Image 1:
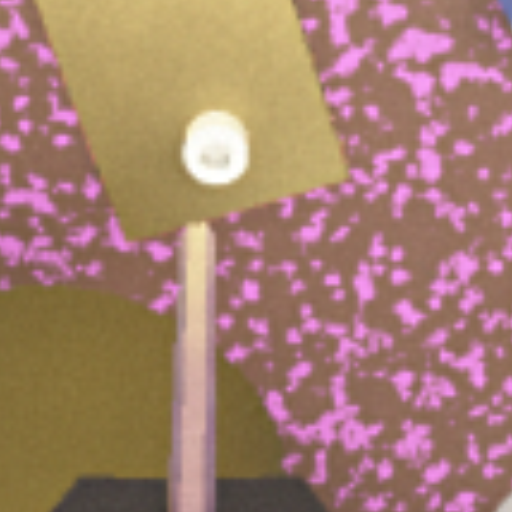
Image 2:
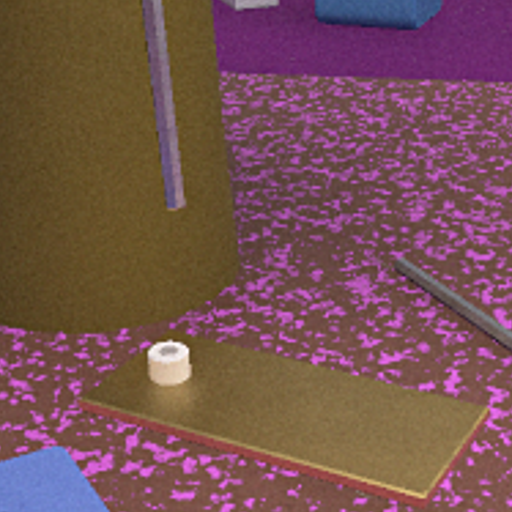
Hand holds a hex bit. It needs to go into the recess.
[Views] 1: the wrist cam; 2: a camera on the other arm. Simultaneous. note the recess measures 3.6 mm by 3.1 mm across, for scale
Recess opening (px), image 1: (215, 157)
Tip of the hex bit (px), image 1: (197, 235)
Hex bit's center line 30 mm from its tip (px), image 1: (193, 444)
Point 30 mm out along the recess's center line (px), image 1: (210, 295)
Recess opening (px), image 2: (167, 350)
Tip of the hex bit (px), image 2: (175, 206)
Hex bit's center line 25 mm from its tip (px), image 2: (155, 35)
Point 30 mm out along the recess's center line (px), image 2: (152, 175)
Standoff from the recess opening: 25.7 mm
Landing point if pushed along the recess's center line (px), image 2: (187, 355)
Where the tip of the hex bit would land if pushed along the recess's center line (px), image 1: (204, 125)
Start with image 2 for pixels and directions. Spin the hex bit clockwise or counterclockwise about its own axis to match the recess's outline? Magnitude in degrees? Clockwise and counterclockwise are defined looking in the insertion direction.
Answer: Unclear from this view: probably between 12 deg counterclockwise and 53 deg counterclockwise. I'd look again from closer, or from another side.
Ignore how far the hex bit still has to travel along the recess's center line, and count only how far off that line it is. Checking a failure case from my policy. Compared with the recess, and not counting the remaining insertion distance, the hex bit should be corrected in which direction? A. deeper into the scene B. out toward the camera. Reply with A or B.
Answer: A
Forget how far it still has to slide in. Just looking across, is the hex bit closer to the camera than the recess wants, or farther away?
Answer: closer
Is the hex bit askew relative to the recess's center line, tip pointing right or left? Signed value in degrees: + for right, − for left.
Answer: 2
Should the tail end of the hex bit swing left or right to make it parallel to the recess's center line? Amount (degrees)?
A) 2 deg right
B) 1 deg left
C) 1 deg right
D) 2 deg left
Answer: A
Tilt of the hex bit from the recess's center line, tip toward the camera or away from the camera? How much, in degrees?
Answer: Toward, 1 deg
